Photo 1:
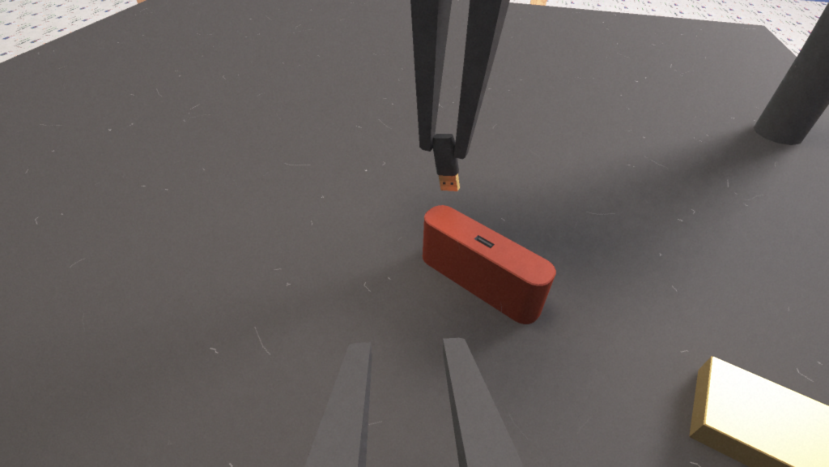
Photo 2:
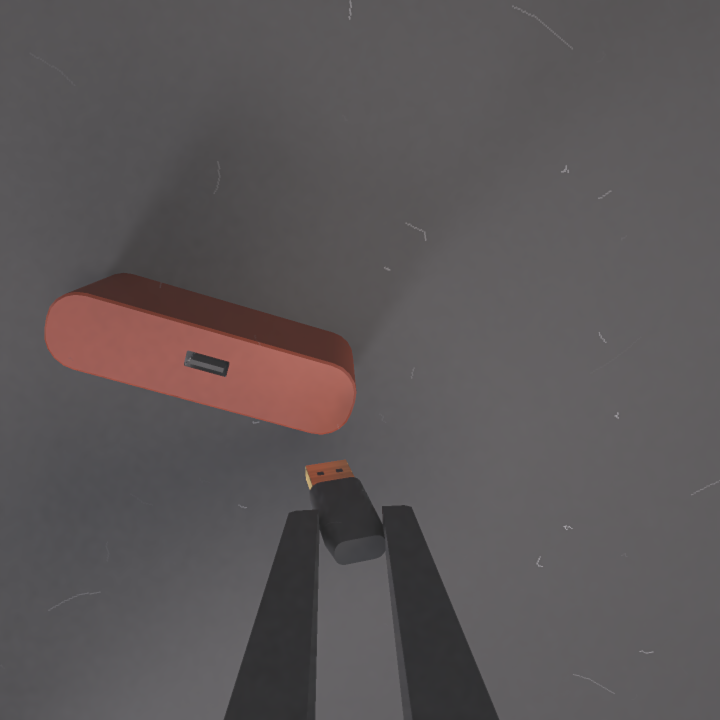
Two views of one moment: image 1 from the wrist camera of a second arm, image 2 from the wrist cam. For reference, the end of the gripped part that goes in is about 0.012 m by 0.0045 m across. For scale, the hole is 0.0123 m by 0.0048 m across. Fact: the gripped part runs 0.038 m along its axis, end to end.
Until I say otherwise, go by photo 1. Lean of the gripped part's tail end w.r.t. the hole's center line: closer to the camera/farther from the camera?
farther
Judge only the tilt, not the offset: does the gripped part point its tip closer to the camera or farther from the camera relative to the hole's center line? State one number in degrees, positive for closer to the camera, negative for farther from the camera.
5.9
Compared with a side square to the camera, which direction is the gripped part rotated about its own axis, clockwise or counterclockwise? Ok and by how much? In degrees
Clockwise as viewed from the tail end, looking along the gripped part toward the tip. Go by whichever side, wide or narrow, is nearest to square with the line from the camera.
clockwise, 22.3°
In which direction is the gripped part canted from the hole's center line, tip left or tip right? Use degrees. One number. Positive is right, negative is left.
11.9
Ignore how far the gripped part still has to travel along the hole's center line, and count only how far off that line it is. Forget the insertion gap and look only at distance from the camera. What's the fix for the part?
Move it toward the camera.
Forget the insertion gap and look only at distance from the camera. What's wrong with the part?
Too far from the camera.
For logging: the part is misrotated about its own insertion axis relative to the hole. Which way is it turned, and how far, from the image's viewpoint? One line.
counterclockwise 19.2 degrees
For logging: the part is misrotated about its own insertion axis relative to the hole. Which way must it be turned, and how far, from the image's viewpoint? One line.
clockwise 19.2 degrees
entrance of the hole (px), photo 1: [484, 241]
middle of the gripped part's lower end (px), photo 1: [450, 189]
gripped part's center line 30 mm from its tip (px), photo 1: [444, 147]
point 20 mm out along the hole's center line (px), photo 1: [488, 216]
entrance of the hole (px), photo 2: [206, 363]
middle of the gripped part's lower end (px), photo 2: [326, 469]
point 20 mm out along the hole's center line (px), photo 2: [189, 387]
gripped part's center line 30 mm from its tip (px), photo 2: [352, 530]
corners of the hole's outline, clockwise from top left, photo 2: [187, 350], [230, 362], [226, 377], [183, 365]
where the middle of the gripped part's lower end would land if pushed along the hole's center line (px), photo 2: [326, 456]
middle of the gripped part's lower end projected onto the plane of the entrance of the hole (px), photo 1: [449, 198]
